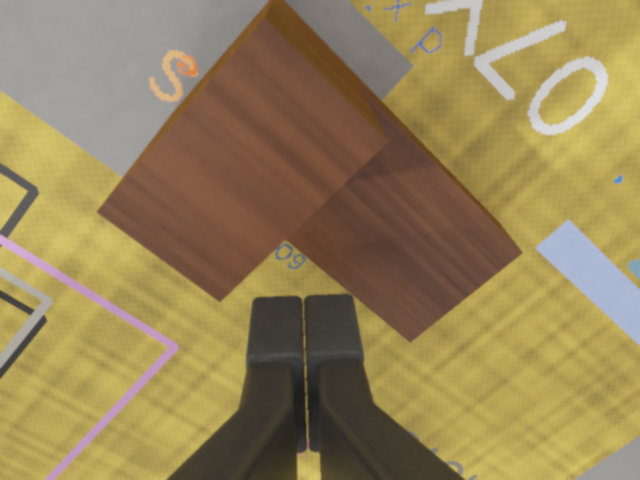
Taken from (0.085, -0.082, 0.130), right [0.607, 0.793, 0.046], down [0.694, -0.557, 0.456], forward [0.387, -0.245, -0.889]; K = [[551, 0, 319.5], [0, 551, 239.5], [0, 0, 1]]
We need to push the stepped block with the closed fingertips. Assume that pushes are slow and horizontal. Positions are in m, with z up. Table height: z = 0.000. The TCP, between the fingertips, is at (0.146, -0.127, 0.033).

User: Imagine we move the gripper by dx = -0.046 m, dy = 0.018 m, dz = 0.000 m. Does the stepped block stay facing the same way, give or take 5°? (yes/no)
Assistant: no
